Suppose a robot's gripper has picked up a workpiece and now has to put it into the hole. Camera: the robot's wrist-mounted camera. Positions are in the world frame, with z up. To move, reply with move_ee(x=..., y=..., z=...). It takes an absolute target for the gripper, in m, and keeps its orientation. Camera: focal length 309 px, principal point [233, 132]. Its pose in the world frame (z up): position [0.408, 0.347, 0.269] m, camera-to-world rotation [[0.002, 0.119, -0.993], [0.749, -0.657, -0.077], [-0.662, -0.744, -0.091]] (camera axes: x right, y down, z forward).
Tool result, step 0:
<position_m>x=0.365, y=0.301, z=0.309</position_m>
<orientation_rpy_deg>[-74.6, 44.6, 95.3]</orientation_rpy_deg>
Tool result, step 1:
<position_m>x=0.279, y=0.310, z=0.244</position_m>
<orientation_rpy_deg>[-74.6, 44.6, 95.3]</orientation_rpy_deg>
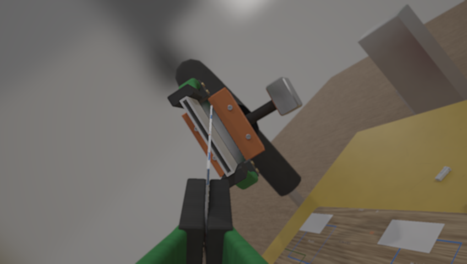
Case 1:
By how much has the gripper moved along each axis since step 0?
x=-0.086, y=0.009, z=-0.065
